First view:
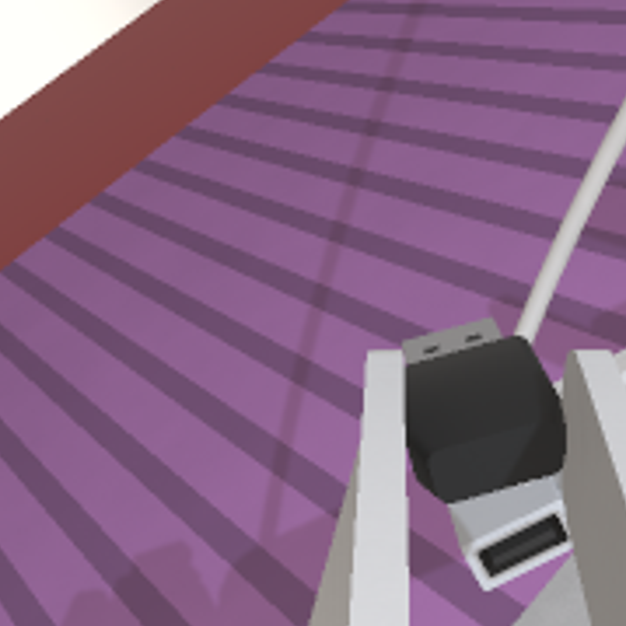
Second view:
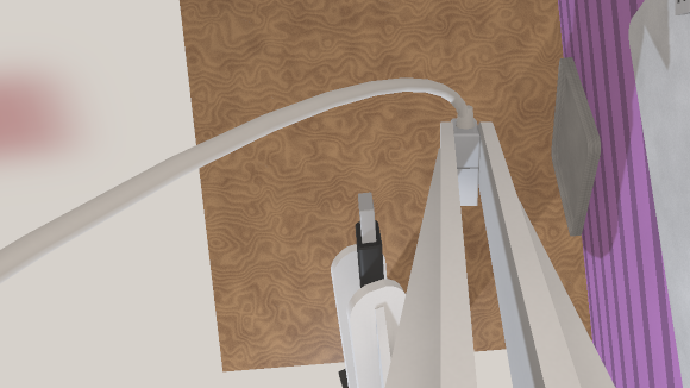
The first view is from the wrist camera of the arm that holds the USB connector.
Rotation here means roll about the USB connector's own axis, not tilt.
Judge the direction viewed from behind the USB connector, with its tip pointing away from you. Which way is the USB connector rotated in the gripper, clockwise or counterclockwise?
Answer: counterclockwise
